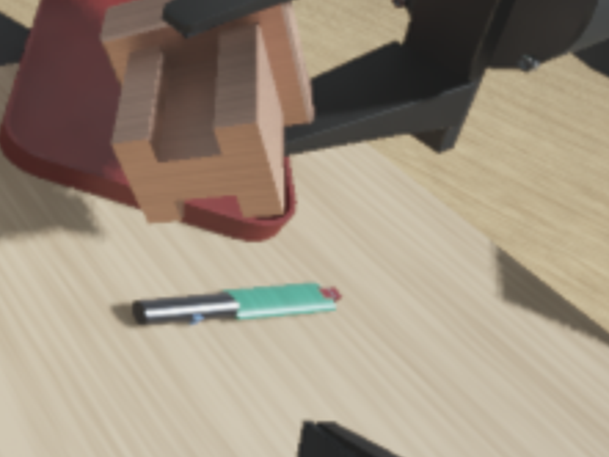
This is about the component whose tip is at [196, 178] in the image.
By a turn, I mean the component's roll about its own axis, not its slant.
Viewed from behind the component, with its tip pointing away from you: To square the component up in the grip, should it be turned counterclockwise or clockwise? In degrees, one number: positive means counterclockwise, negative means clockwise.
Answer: 14.9
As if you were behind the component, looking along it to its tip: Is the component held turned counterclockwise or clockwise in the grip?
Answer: Clockwise
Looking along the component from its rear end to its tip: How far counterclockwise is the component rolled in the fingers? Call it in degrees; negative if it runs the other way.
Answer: -14.9
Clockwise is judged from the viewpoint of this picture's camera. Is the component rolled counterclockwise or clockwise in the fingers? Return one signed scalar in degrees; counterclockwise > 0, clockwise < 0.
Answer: 14.9
